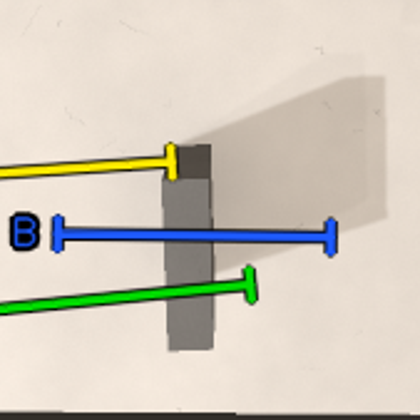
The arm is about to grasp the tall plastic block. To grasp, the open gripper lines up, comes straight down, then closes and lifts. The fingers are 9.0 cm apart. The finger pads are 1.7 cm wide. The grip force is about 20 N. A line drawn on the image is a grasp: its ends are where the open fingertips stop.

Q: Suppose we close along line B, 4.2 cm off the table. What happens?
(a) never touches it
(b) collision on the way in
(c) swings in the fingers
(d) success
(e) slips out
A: d
